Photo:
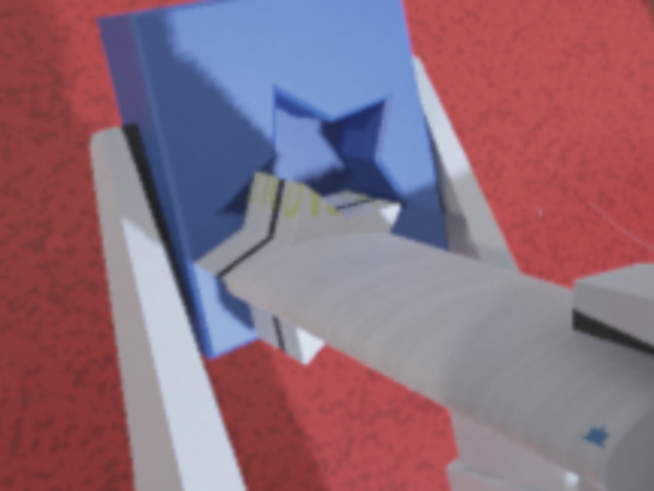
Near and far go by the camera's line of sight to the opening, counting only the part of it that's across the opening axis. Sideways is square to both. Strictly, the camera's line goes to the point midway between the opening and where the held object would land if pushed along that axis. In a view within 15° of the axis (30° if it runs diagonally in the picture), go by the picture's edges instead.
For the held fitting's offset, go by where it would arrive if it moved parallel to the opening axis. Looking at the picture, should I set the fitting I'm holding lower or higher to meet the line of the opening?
higher

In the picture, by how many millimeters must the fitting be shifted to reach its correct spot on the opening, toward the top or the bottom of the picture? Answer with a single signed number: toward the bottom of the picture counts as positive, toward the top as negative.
-11 mm

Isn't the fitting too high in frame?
No

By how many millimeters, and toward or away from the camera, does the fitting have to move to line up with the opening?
3 mm away from the camera.

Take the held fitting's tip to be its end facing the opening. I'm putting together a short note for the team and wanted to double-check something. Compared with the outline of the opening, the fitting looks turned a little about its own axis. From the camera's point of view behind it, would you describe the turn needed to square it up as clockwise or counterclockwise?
Counterclockwise
